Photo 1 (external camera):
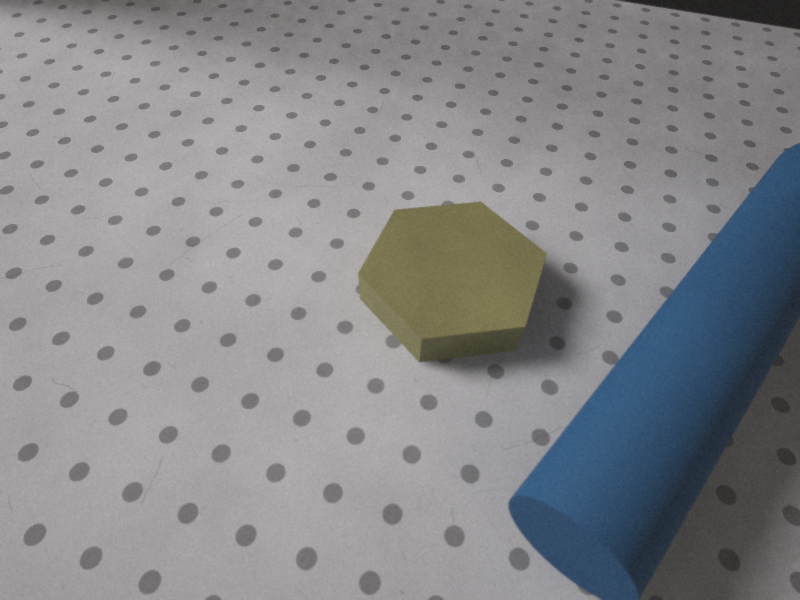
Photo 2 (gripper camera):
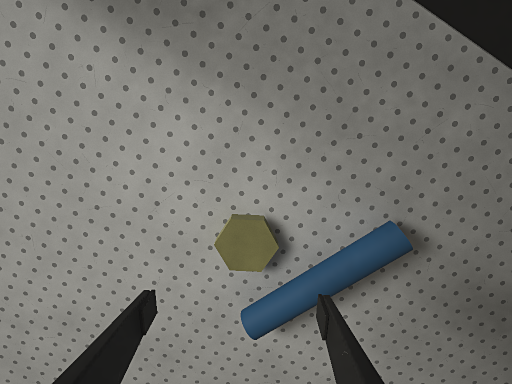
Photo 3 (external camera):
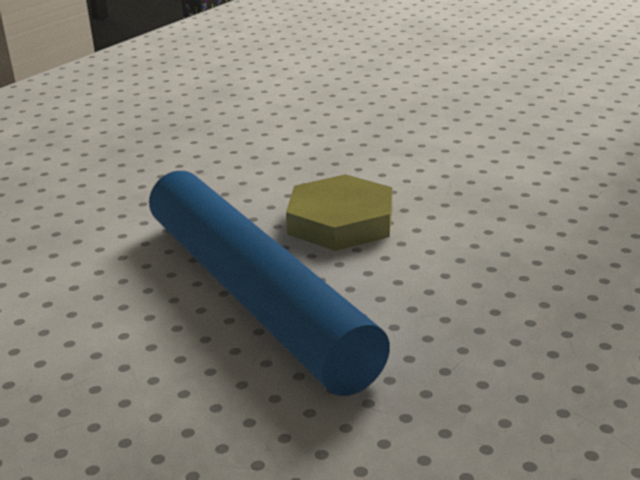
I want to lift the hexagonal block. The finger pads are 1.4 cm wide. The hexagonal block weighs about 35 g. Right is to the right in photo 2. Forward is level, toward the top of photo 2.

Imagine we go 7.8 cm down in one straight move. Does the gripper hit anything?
No.
